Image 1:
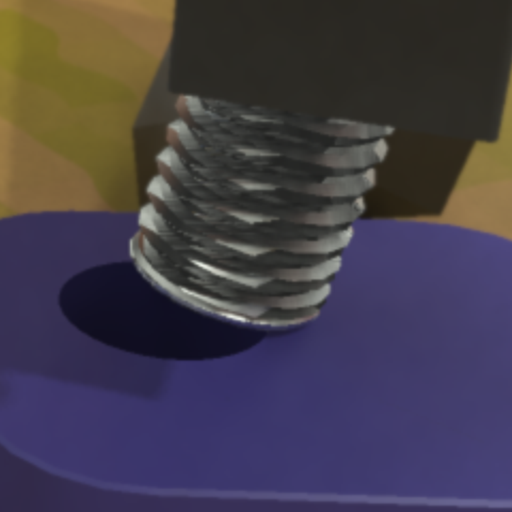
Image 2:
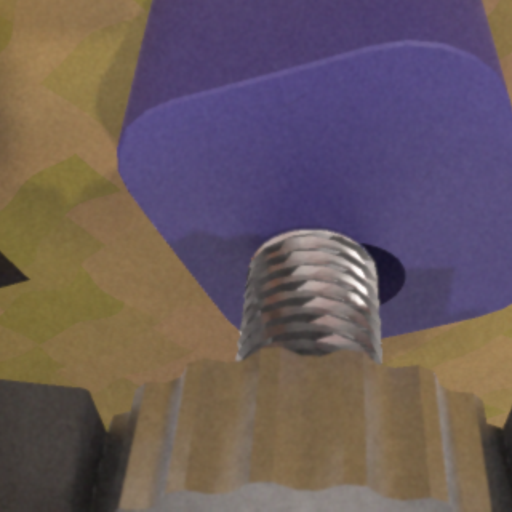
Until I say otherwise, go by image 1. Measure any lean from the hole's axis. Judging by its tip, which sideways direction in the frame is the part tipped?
Left
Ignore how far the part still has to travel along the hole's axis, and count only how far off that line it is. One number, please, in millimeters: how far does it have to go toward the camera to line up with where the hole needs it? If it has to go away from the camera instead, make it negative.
+3.3 mm
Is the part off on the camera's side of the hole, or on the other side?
the other side
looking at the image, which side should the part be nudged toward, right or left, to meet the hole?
left
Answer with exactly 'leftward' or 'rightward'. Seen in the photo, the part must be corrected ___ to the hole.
leftward
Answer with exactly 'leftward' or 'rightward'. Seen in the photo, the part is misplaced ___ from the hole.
rightward
